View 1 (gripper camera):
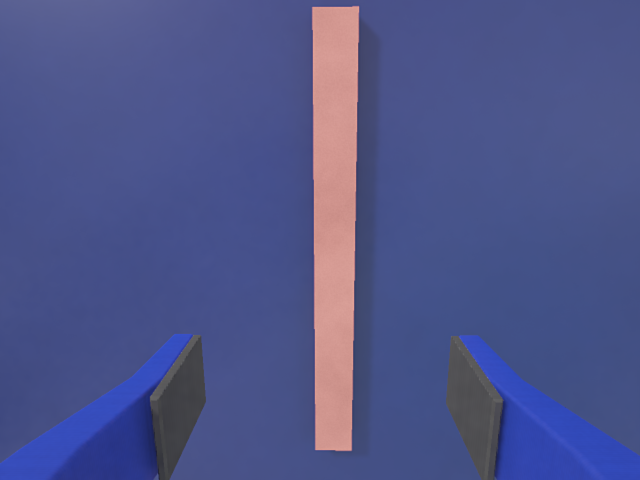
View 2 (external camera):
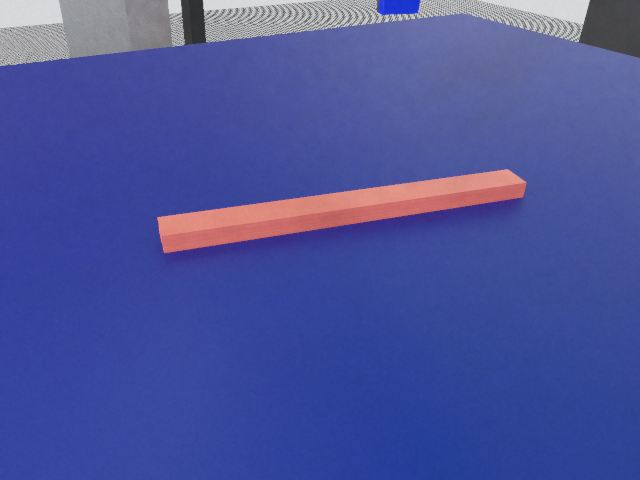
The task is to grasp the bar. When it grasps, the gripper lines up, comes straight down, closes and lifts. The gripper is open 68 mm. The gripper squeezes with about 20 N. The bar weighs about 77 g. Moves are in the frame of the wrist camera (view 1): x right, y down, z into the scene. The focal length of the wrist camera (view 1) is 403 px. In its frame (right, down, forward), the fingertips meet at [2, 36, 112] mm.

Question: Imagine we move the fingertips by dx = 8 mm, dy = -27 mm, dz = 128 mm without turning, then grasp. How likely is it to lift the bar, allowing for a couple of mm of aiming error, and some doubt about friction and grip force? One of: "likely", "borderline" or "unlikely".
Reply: unlikely

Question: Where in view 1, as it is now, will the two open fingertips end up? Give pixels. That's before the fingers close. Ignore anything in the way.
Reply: [279, 254] and [393, 255]

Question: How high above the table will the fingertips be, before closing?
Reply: 16 mm
